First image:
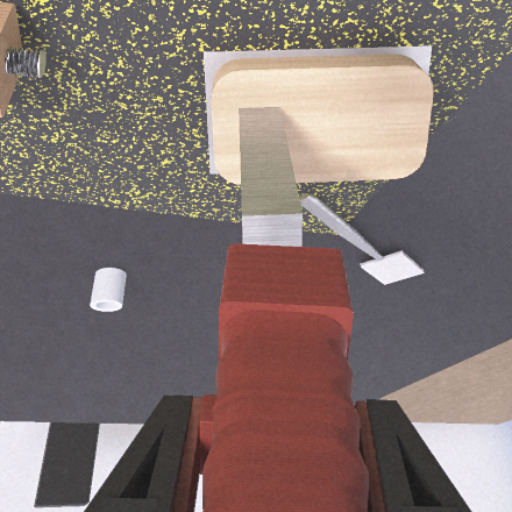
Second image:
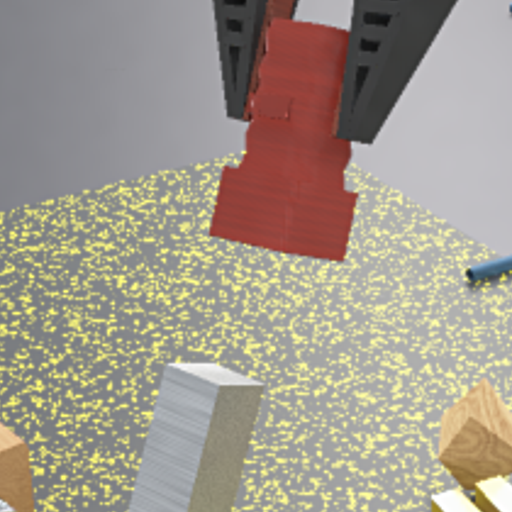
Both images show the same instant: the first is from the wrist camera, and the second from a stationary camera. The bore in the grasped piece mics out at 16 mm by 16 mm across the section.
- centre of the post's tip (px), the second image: (215, 373)
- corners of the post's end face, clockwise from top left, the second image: (166, 362), (212, 363), (265, 384), (219, 384)

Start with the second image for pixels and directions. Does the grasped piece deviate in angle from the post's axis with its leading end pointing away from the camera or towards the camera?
towards

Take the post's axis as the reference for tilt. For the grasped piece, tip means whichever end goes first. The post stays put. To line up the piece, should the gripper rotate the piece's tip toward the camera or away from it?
Rotate the tip 4.8° away from the camera.
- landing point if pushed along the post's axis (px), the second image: (244, 373)
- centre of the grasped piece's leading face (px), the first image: (282, 291)

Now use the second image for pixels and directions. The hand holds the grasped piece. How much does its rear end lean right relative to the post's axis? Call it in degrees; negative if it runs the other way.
-2.6

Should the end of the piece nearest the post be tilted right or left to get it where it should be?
left
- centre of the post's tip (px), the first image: (272, 239)
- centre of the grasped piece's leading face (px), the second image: (276, 249)
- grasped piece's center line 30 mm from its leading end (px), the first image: (283, 436)

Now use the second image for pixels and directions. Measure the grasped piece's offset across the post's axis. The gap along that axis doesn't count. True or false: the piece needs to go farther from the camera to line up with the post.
False

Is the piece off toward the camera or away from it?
away
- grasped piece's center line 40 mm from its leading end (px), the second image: (314, 70)

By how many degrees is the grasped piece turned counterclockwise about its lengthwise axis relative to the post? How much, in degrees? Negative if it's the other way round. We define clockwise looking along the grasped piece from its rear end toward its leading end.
-2.6
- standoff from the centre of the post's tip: 28.3 mm
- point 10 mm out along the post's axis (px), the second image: (227, 328)

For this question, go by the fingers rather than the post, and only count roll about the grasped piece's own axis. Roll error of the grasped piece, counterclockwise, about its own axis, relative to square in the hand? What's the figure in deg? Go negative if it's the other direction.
-2.6
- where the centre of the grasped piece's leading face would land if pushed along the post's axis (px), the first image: (272, 208)
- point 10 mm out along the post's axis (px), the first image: (275, 266)
